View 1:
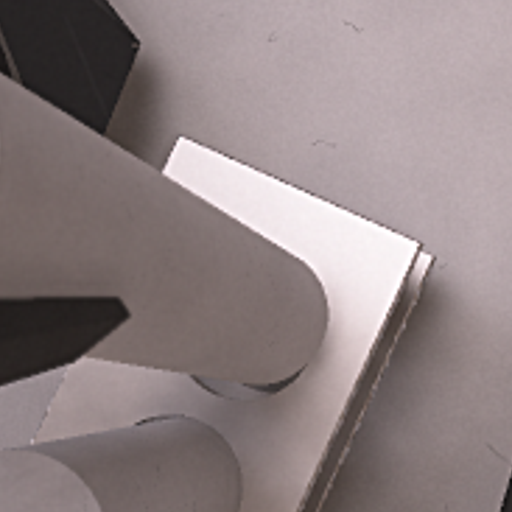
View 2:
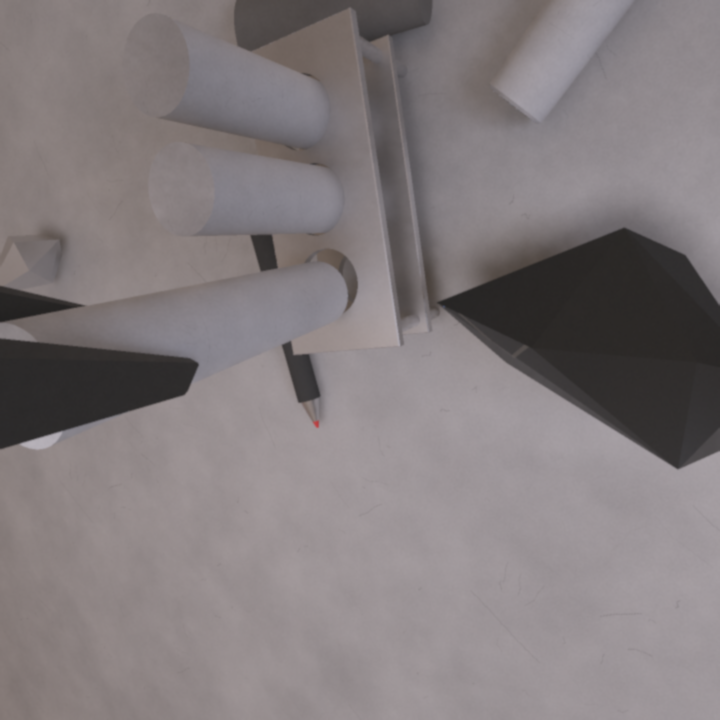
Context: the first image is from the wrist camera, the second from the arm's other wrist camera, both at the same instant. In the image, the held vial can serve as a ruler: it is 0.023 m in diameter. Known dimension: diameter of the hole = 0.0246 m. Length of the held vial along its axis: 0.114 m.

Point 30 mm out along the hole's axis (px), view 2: (278, 291)
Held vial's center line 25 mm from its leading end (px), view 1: (215, 298)
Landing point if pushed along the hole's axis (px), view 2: (324, 292)
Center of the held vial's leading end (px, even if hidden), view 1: (261, 316)
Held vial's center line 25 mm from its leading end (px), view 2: (284, 304)
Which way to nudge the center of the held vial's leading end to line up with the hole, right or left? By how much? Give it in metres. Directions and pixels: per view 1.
0.0034 m left
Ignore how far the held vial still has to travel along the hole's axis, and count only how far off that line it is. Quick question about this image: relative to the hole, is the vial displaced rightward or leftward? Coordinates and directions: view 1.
It's displaced rightward.
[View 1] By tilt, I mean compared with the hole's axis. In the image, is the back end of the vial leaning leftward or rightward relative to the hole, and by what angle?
Leftward, 3°
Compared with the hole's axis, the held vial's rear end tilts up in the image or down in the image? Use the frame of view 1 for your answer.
Up
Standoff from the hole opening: 0.0028 m
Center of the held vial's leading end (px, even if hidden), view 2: (320, 293)
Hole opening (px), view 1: (245, 327)
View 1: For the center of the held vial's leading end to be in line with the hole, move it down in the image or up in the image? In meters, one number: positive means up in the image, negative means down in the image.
-0.0018
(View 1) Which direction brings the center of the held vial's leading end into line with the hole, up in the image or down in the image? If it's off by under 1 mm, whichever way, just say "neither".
Down
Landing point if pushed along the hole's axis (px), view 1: (265, 316)
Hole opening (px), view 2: (328, 283)
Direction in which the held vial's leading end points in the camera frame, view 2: [0.39, -0.26, 0.88]
